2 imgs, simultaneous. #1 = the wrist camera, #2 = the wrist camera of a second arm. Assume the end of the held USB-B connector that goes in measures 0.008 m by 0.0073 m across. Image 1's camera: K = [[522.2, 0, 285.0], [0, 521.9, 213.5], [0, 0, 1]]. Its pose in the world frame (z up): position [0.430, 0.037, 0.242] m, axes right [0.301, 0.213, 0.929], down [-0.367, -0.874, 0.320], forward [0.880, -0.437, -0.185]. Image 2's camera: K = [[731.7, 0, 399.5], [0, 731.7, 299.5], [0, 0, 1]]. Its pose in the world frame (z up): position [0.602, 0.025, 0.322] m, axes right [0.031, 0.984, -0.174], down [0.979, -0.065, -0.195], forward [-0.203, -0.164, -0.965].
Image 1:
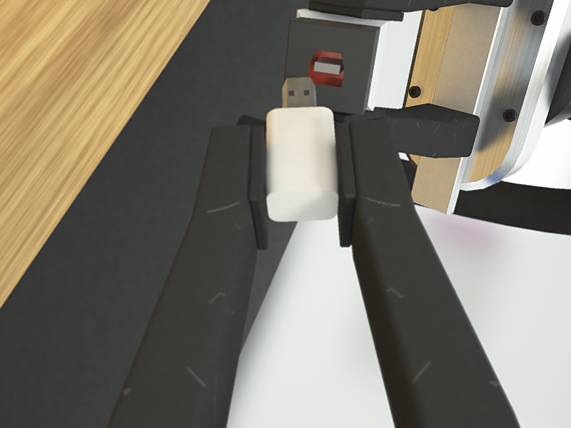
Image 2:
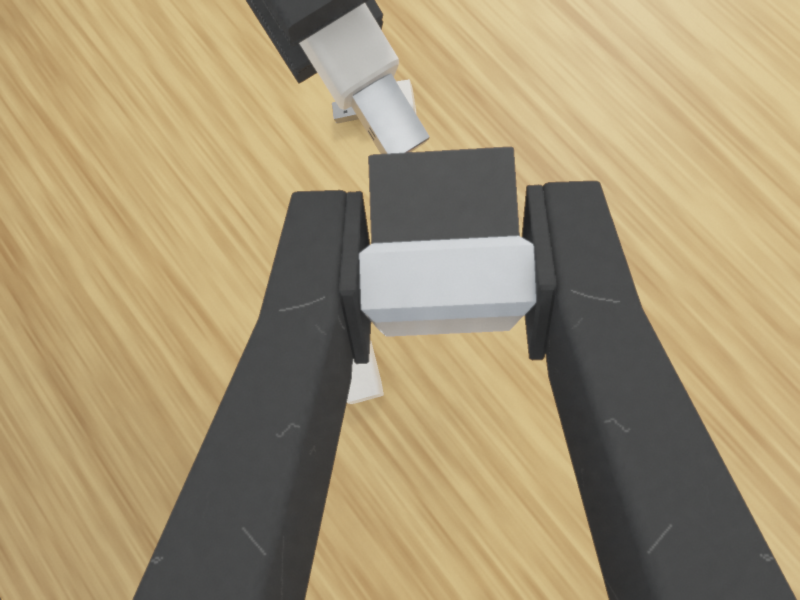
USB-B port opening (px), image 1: [326, 68]
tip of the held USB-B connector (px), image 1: [298, 88]
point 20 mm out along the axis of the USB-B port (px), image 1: [309, 81]
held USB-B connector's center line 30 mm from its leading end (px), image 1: [301, 184]
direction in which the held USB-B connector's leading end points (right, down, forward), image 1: [-0.01, -0.81, 0.59]
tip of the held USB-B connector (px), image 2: [409, 152]
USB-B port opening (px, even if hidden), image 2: [440, 173]
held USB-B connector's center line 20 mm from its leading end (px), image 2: [343, 44]
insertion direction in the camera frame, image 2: [0.04, 0.99, -0.14]
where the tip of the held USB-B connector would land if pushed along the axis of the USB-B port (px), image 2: [410, 184]
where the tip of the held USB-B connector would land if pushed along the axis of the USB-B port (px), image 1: [303, 85]
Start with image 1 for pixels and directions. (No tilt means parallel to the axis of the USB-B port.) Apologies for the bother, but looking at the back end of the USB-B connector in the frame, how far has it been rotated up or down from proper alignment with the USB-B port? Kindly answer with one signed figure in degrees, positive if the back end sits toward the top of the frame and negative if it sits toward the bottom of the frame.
-30.5°
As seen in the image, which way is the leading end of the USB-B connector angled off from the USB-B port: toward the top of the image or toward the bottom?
top
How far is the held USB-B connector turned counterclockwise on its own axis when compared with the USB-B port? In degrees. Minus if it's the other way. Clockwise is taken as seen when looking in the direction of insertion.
4.8
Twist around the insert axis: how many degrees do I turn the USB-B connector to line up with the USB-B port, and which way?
4.8°, clockwise
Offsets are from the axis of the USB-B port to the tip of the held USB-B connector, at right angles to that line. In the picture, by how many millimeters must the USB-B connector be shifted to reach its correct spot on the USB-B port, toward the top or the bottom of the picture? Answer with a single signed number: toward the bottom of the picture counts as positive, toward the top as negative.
-4 mm
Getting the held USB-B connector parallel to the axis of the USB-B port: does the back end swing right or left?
left
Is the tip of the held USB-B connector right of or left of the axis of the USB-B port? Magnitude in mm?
left, 6 mm
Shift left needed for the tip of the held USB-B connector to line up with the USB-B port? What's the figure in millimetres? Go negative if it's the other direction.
-6
